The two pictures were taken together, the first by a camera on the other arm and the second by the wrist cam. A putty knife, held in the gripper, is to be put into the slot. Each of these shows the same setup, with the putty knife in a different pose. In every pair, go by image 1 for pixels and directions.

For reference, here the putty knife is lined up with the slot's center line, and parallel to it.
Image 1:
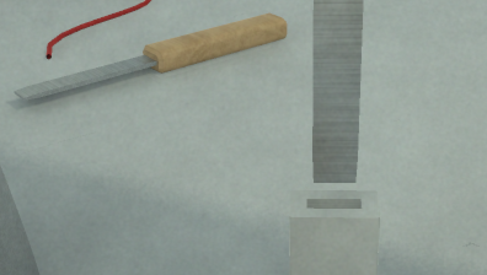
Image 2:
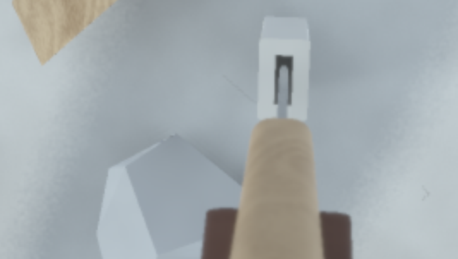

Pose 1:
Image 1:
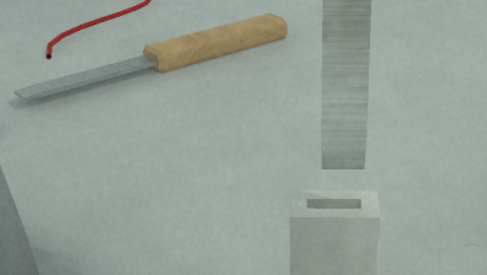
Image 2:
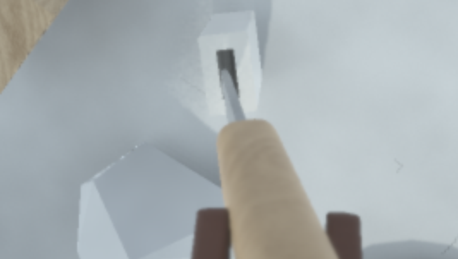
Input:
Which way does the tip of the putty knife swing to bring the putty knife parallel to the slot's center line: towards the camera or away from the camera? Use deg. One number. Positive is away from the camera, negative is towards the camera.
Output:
+7.8
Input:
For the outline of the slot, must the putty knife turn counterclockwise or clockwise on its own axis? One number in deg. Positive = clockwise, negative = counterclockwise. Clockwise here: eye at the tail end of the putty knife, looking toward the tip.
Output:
-0.7
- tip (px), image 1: (343, 168)
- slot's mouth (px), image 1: (334, 203)
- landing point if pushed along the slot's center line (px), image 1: (342, 203)

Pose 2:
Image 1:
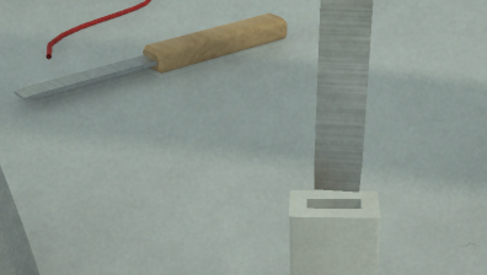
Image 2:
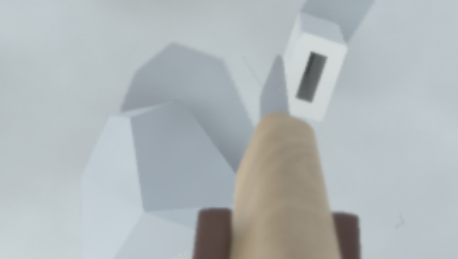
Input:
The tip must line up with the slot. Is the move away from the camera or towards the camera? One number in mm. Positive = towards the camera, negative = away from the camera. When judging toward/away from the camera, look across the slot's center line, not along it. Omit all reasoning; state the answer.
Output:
-12.3
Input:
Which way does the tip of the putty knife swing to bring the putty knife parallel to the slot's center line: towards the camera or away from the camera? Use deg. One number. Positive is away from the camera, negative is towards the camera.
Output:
+2.4
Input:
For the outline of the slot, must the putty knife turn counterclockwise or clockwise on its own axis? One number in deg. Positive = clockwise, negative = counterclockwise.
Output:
-4.2
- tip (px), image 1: (336, 189)
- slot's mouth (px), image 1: (334, 203)
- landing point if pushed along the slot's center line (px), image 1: (336, 227)

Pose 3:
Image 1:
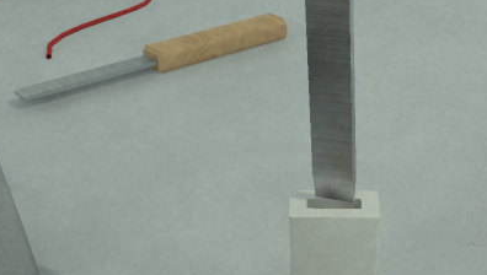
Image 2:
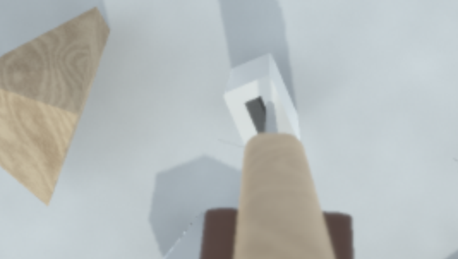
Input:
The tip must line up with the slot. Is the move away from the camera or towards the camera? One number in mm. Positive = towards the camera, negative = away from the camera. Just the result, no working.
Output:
+2.0
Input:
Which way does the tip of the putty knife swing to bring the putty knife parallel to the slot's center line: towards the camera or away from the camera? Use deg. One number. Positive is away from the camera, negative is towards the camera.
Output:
+2.3
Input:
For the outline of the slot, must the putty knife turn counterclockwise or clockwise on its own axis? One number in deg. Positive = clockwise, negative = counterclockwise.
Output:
-24.8
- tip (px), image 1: (334, 198)
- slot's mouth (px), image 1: (334, 203)
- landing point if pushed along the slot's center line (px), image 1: (334, 200)
